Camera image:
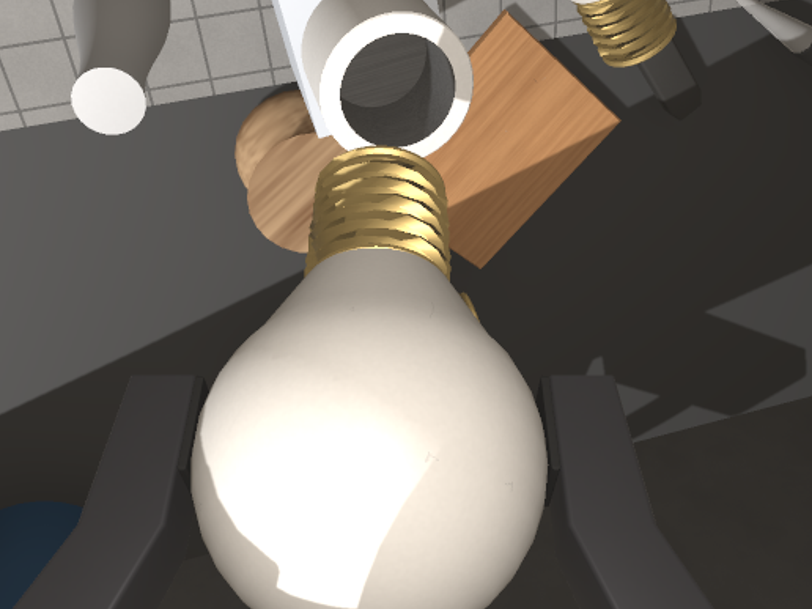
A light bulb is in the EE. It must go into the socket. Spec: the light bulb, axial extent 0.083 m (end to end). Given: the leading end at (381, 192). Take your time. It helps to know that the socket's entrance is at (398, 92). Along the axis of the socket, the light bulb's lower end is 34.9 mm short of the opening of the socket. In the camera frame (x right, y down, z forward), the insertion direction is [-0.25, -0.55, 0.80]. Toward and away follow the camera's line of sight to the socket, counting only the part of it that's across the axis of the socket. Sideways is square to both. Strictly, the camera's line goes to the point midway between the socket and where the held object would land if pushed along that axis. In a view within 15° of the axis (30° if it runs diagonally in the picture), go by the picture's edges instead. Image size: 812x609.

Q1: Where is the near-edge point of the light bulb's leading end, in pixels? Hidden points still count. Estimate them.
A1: (351, 150)
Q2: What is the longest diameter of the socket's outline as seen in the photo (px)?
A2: 120
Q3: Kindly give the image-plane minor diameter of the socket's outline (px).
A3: 110
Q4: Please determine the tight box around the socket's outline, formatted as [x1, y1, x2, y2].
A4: [340, 33, 455, 147]
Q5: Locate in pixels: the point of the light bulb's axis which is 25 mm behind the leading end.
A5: (377, 293)
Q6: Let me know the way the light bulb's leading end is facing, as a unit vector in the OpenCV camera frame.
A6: [0.00, -0.77, 0.63]
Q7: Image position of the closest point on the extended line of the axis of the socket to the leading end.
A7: (440, 157)
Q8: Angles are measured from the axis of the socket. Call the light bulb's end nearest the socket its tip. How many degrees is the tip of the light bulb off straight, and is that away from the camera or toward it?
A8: 9°, toward the camera
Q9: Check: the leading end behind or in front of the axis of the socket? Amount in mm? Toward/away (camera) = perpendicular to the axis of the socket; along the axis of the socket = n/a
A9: 0.3 mm behind
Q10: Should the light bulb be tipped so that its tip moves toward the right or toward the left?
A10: Its tip should move toward the left.
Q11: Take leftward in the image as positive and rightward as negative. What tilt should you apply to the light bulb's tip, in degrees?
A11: 20°
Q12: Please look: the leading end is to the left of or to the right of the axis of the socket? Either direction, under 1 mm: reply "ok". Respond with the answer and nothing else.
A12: left
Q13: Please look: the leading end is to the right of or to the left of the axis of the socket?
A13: left
